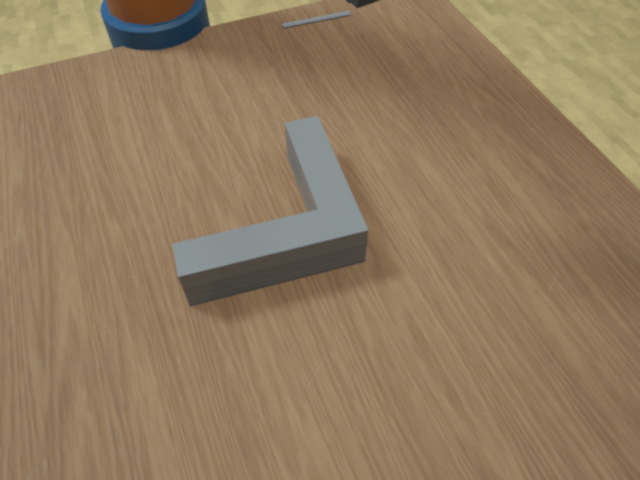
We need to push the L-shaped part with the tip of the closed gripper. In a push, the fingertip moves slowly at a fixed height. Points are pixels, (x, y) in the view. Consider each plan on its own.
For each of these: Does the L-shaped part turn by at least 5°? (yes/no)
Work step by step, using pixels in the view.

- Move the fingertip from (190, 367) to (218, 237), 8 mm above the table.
Center of mass: (293, 219)
Looking along the push, its line passes 45 mm left of the center of mass.
Pushing on the left turns it clockwise.
Answer: yes

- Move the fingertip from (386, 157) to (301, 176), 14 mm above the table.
Center of mass: (293, 219)
Looking along the push, its line passes 34 mm right of the center of mass.
Pushing on the right turns it counterclockwise.
Answer: yes

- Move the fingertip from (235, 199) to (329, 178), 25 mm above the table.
Center of mass: (293, 219)
Looking along the push, its line passes 18 mm left of the center of mass.
Pushing on the left turns it clockwise.
Answer: yes
